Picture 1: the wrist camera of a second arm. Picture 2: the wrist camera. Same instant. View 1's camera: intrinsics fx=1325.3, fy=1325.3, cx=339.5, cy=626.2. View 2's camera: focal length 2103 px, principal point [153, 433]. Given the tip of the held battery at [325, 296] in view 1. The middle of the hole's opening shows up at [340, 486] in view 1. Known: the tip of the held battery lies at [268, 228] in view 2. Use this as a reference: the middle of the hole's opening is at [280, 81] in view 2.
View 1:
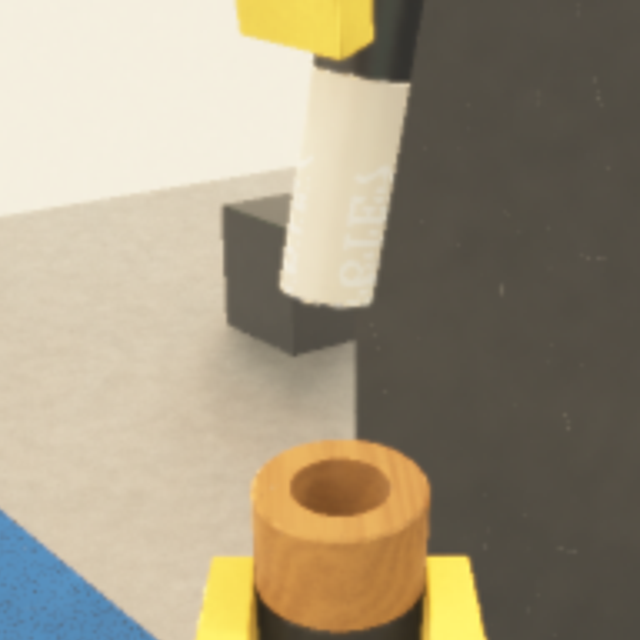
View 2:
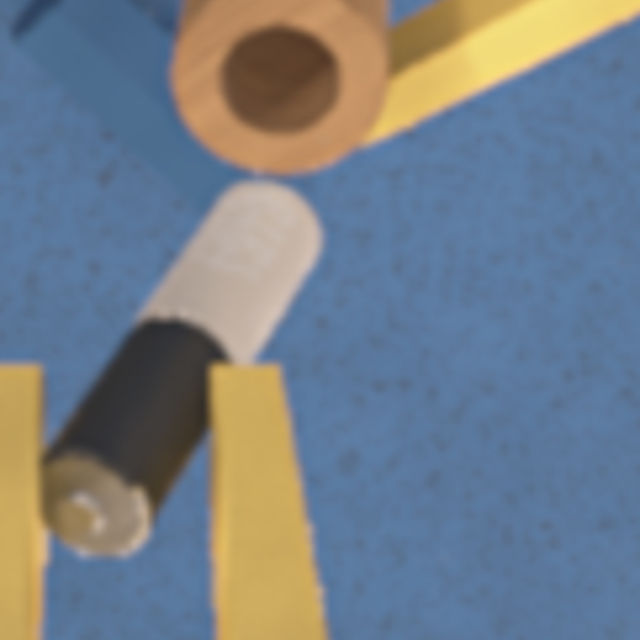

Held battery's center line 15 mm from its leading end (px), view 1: [347, 159]
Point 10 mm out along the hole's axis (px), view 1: [340, 418]
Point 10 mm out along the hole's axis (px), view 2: [275, 128]
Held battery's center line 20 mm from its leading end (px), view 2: [193, 342]
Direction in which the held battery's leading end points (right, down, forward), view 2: [0.37, -0.57, 0.73]
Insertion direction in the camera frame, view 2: [0.09, -0.61, 0.79]
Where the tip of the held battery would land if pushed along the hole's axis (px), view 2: [279, 99]
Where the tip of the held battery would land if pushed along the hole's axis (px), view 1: [326, 481]
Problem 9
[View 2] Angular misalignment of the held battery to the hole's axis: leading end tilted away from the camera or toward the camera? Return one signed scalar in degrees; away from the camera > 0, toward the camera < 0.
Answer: -1
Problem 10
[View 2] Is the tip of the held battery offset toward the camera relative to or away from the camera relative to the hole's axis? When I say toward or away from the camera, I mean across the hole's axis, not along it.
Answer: Away
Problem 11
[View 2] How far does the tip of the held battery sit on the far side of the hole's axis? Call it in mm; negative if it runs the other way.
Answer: 2.1
